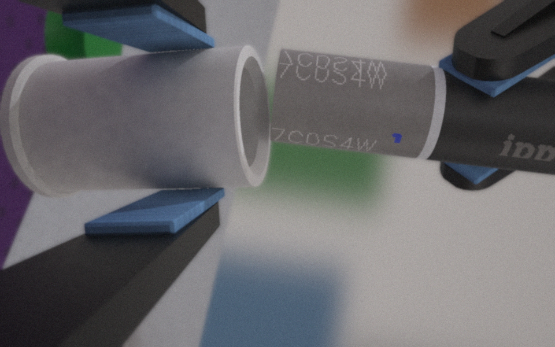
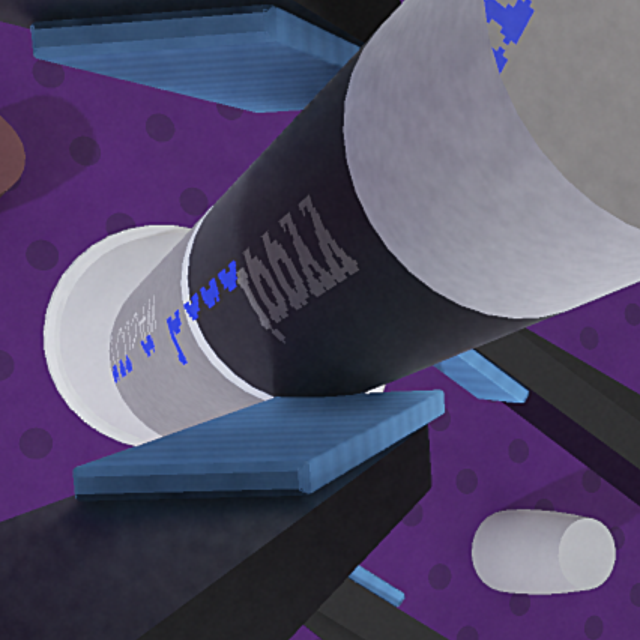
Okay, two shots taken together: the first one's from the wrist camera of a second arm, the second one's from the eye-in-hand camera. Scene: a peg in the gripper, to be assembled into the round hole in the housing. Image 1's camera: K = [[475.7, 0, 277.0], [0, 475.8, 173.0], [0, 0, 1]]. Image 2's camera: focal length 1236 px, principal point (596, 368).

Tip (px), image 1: (276, 95)
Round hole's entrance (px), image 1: (256, 117)
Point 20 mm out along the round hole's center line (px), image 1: (353, 112)
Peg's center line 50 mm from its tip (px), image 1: (506, 122)
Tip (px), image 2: (209, 354)
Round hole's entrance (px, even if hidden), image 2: (271, 353)
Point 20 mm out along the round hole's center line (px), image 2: (337, 363)
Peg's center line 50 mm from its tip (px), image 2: (382, 236)
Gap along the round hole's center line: 3 mm
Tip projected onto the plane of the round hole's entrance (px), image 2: (200, 353)
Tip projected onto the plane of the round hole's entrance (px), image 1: (262, 96)
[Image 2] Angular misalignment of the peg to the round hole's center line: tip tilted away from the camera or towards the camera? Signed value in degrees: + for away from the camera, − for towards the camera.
4
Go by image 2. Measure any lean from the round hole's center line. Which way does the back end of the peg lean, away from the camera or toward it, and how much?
Toward the camera, 4 degrees.
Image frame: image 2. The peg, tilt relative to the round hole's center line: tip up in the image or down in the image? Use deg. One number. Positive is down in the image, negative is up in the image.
12
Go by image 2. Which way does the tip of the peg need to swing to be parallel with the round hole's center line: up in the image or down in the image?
Up
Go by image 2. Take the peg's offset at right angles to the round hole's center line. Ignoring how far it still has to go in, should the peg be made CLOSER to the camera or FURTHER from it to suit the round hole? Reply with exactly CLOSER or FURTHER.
FURTHER
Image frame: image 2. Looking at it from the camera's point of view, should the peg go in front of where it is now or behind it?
behind
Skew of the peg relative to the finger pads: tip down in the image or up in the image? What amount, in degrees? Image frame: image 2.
Down, 13 degrees
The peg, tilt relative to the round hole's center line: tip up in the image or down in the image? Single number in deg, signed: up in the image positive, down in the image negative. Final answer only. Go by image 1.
10
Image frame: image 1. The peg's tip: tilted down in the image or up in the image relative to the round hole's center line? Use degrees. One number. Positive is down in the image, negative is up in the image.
-10
